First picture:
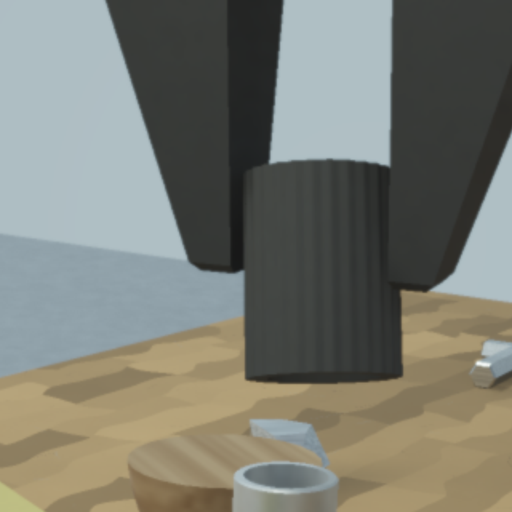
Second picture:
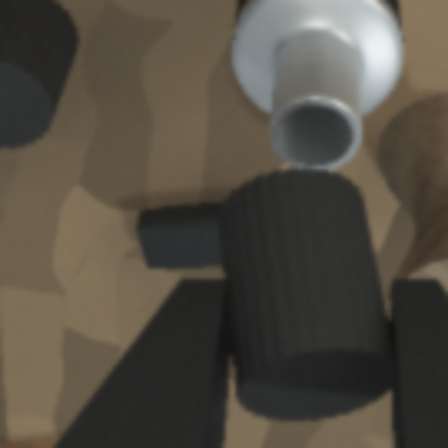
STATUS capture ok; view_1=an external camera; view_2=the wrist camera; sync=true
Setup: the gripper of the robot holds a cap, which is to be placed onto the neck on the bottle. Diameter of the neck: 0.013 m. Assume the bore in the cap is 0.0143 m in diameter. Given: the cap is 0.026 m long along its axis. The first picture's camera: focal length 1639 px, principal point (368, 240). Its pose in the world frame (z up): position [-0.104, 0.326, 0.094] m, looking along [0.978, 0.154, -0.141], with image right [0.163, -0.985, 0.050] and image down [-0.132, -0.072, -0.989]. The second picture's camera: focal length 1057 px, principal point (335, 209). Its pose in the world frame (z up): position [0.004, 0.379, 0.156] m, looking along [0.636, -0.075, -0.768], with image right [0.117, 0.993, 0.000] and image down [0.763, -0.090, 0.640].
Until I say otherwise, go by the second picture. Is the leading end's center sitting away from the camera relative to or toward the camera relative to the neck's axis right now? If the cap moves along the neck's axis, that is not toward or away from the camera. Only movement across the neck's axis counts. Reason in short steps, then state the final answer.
The second picture: leading end at (291, 211), neck at (315, 136)
The first picture: leading end at (324, 378), neck at (286, 475)
Let g be the gap along the axis, d the offset away from the second picture's camera, and s the offset to the right in the second picture
s ≈ -2.9 mm
In the second picture it looks 10.2 mm out along the axis: 0.59 g + 0.81 d + 0.01 s = 10.2
In the first picture it looks 12.2 mm out along the axis: 0.96 g + 0.26 d + 0.1 s = 12.2
Solving: g = 11.9 mm, d = 3.9 mm
Answer: away

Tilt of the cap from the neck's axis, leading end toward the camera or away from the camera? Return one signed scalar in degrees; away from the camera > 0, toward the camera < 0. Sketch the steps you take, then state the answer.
If it were straight, the cap would be seen about 40° from end-on
It's seen about 56° from end-on
Its tail end leans 56 - 40 = 16° away from the camera, so its leading end points toward the camera
Answer: -16

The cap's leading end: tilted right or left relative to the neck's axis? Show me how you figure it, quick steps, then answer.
Leading end at (291, 211)
20 mm back along its center line: (311, 343)
If it were straight, that would be at (285, 318)
The difference has a component of 26.4 px right
At about 8.21 px/mm, that's 26.4 / 8.21 = 3.2 mm
Its tail end leans asin(3.2 / 20) = 9° that way, so its leading end points left
Answer: left

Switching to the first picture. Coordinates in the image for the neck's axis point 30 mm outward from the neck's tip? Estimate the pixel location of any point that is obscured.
(296, 237)

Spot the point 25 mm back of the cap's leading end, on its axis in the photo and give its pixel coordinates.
(320, 182)

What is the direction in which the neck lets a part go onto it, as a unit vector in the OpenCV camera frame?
[-0.05, 0.99, 0.14]

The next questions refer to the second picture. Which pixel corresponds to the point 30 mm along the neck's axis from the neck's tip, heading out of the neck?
(311, 284)

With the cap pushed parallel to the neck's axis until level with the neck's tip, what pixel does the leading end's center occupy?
(293, 158)

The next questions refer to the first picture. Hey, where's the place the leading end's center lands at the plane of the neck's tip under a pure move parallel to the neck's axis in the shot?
(319, 471)

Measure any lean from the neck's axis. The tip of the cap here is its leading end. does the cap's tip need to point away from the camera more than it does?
yes

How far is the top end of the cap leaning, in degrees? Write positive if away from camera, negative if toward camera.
+18°

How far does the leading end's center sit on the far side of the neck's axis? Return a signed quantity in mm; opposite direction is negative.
2.7

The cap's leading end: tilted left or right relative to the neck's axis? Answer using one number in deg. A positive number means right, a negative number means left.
3
